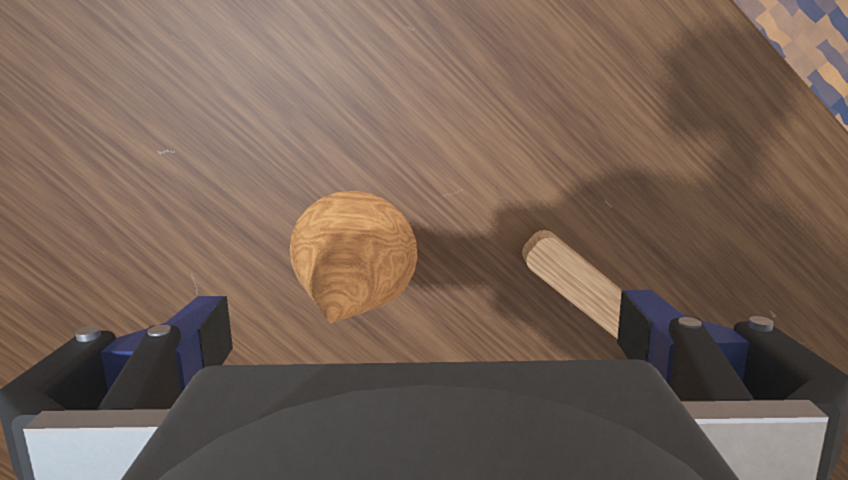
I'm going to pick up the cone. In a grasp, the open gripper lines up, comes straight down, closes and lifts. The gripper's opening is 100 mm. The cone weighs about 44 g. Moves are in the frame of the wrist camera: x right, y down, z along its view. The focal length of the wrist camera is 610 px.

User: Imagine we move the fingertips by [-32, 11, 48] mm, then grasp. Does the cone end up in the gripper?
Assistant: No

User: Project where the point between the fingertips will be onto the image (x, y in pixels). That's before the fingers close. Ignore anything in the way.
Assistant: [328, 333]

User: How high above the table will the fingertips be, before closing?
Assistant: 85 mm

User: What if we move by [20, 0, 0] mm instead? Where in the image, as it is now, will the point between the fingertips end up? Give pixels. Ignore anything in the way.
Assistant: [503, 319]

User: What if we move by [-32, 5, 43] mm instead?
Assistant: [325, 317]

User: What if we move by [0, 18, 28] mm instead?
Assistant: [424, 368]

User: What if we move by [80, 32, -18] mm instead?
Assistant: [775, 471]
